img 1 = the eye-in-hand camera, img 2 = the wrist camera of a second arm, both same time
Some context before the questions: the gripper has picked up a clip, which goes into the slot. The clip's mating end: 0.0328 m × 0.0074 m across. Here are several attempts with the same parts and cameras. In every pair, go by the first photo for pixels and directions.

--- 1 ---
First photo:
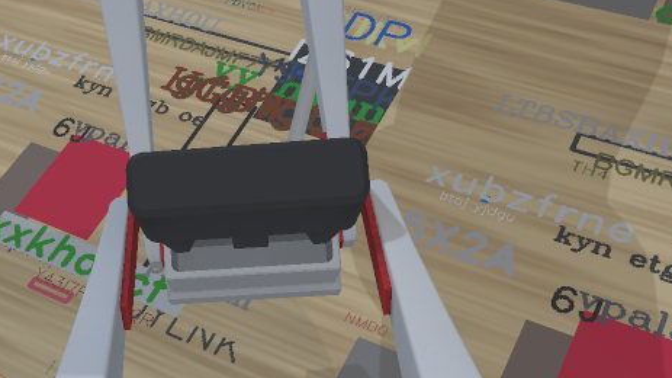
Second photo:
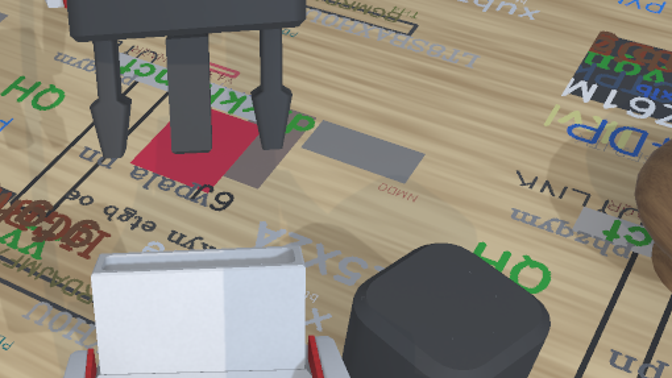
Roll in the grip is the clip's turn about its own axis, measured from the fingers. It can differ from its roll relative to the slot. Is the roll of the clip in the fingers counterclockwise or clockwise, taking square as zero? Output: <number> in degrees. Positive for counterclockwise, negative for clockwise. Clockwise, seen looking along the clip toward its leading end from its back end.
0.0
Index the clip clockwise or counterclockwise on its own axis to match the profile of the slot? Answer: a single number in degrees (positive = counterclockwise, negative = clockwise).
0.0
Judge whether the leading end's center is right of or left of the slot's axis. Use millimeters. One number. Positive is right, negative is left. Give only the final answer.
0
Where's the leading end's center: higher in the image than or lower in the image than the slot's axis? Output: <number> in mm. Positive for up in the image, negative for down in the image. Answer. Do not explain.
0
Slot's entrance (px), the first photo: (250, 247)

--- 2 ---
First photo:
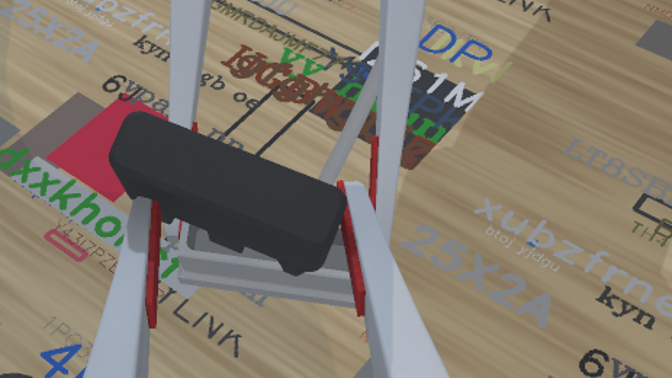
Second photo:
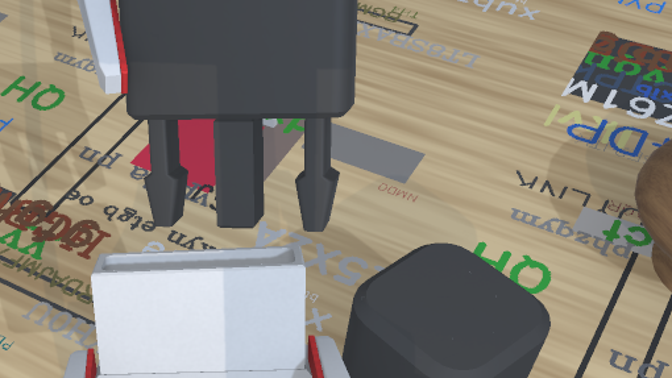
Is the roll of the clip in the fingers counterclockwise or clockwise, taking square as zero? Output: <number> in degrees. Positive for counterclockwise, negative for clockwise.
-26.3
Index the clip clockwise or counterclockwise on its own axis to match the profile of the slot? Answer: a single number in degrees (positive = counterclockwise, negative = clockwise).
14.6
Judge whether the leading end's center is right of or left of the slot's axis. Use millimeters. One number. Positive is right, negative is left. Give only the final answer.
-8
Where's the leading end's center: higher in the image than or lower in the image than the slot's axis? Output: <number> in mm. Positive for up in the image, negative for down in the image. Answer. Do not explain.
1
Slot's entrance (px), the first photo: (273, 240)

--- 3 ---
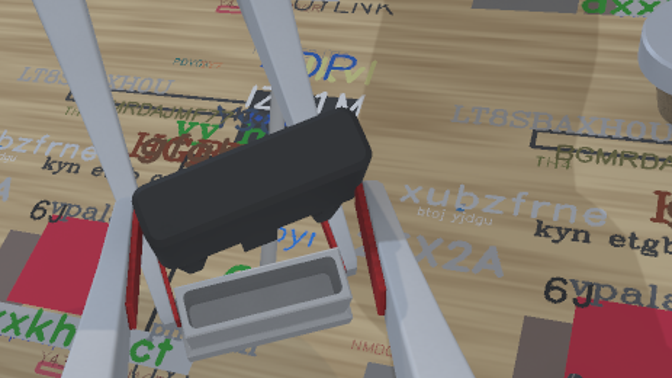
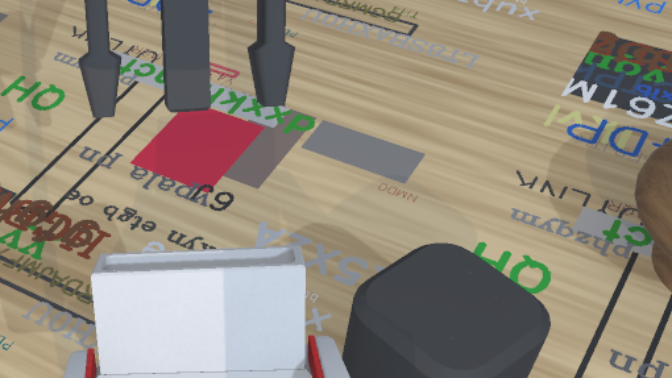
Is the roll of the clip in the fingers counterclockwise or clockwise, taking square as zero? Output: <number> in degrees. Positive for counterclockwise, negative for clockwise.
18.2
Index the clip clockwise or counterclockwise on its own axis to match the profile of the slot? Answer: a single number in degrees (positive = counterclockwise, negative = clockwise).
-7.6
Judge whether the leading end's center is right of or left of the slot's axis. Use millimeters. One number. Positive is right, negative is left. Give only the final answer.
-1
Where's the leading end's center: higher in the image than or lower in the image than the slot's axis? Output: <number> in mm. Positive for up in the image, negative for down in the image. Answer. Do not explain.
7
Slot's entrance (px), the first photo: (262, 292)

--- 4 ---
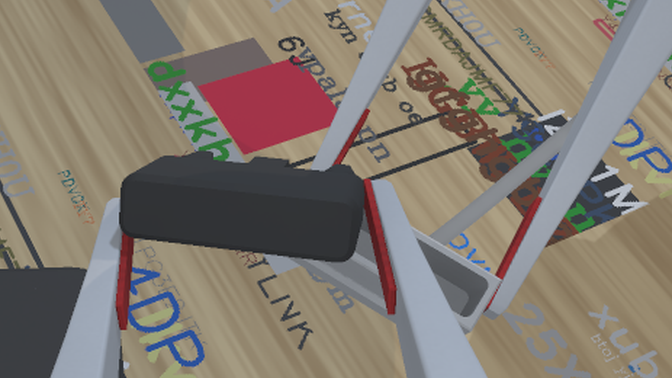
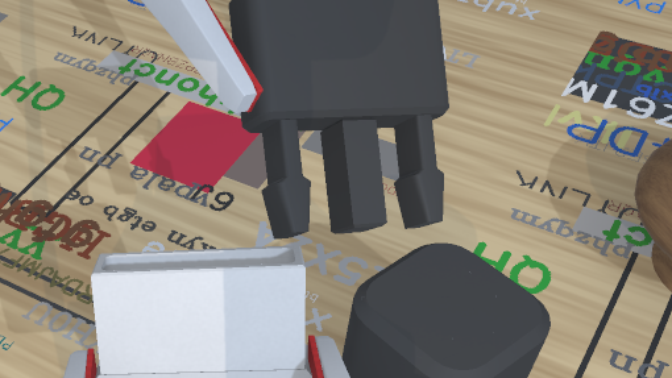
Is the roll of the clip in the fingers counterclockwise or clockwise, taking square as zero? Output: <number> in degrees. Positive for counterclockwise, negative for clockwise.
-8.5
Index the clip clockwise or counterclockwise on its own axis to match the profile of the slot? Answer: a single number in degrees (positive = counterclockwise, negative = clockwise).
-25.3
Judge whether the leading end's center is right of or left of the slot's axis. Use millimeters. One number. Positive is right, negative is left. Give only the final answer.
-24
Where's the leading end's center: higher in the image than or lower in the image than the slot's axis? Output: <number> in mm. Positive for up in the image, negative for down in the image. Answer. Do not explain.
15
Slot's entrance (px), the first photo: (400, 253)

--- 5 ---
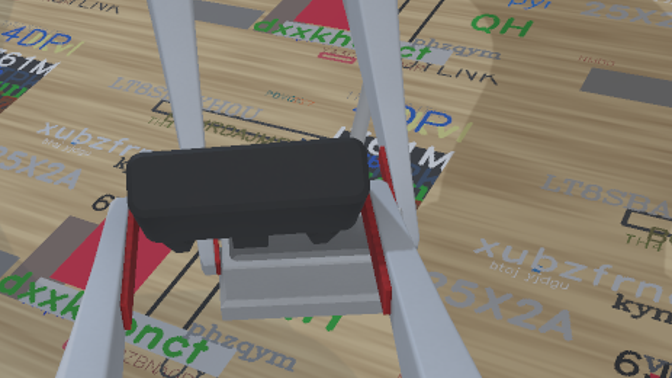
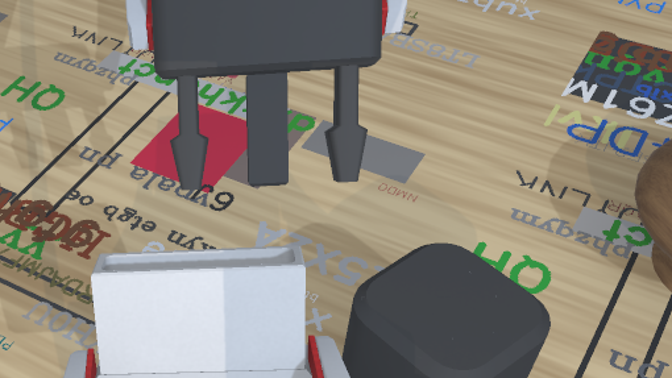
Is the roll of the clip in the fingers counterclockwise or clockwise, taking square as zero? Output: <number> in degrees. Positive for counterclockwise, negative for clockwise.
0.0
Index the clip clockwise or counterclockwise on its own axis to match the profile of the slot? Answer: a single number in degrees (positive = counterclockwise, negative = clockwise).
-0.7
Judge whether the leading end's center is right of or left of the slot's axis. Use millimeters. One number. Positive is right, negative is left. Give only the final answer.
-12
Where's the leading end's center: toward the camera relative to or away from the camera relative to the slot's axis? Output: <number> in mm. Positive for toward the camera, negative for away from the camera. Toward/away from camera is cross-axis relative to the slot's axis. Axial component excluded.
3
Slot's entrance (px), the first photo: (312, 237)
